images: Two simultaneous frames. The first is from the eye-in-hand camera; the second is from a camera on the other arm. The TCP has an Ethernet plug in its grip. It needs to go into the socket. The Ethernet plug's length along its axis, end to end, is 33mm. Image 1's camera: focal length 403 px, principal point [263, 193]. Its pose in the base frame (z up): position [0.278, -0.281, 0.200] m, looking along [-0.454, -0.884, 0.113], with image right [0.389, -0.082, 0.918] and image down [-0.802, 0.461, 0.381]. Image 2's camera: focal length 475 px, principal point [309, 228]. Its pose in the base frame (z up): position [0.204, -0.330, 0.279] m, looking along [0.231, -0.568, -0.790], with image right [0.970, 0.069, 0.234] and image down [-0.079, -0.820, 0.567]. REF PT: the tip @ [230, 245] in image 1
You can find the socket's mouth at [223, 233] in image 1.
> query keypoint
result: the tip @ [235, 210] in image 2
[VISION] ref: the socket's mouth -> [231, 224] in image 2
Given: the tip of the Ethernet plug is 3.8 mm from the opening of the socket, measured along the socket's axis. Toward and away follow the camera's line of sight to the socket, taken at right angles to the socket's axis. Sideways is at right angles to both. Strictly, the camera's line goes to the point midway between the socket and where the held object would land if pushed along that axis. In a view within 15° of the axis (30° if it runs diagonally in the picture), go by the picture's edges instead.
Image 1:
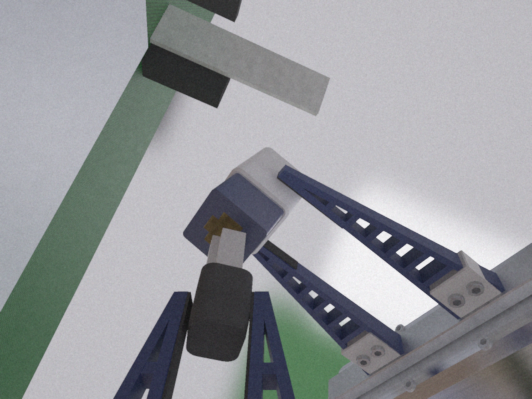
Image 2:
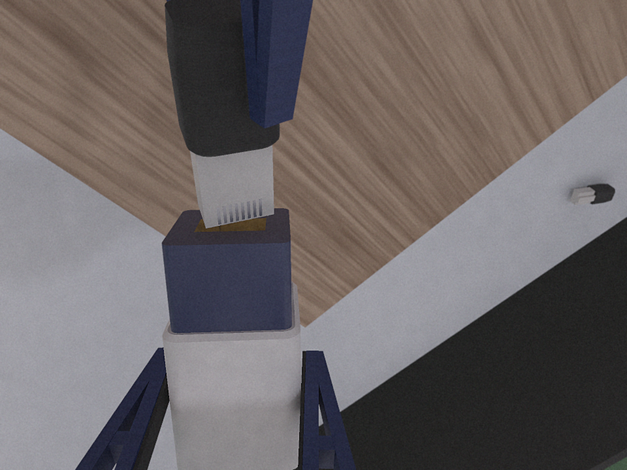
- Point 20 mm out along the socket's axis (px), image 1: [189, 266]
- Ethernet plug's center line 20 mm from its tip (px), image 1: [222, 298]
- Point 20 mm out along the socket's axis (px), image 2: [225, 111]
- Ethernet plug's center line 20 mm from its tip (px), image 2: [226, 101]
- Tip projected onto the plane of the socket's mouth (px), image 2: [237, 231]
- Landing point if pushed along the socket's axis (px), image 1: [235, 239]

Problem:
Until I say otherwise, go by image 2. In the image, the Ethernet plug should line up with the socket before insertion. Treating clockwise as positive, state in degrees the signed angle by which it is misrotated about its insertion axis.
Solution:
-18°

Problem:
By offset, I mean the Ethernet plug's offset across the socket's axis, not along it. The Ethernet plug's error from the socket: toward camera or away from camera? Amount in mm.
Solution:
Toward camera, 4.1 mm.

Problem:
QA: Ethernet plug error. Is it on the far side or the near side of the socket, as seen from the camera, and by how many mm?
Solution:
Near side, 4.1 mm

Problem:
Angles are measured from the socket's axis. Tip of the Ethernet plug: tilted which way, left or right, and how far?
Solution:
2° to the right

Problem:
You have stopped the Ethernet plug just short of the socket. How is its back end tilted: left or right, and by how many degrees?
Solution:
Left, 2°

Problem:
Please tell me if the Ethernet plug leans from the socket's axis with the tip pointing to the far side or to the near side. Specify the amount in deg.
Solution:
22 deg to the far side

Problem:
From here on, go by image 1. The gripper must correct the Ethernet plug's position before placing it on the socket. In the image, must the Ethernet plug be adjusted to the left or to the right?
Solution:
To the left
